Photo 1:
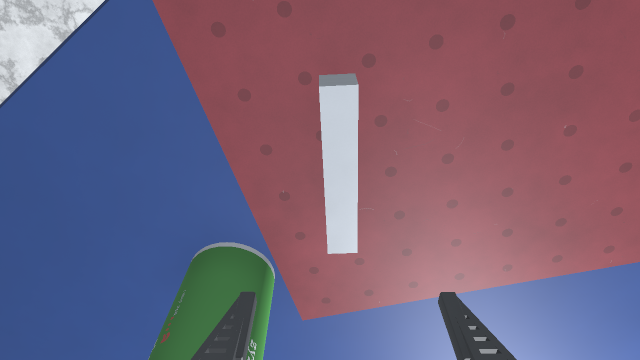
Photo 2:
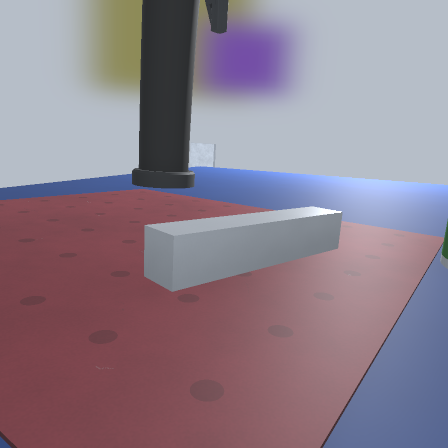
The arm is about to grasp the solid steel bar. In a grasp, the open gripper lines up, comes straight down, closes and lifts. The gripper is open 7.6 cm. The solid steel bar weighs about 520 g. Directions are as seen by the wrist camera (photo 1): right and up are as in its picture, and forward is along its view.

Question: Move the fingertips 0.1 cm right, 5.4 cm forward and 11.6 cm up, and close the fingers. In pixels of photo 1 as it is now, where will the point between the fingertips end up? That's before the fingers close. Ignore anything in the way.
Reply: (341, 62)

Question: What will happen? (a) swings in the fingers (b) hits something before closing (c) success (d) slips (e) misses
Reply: e
